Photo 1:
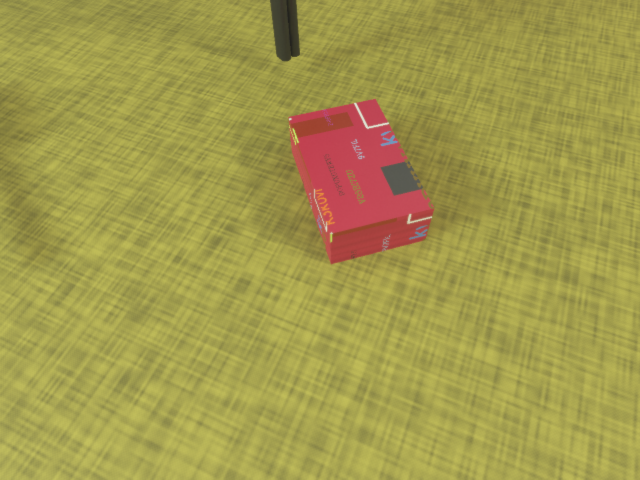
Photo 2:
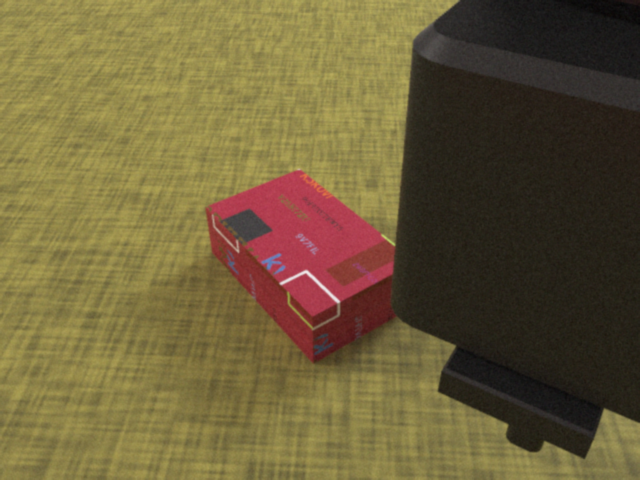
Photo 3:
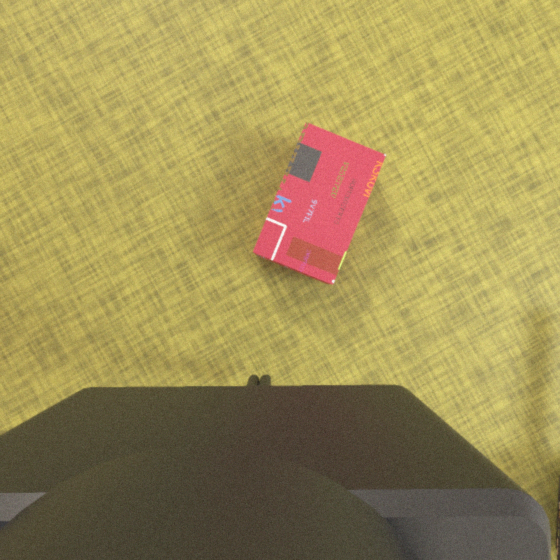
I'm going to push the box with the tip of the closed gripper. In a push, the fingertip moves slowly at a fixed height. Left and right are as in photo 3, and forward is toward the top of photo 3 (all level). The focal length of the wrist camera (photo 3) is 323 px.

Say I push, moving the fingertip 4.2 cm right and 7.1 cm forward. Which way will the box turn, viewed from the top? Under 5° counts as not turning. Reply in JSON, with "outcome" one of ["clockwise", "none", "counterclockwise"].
{"outcome": "counterclockwise"}

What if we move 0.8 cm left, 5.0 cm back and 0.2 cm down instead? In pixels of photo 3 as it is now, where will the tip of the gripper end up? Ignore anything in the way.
(243, 480)

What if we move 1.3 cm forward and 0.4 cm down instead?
(260, 355)

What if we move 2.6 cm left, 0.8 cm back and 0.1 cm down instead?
(208, 398)
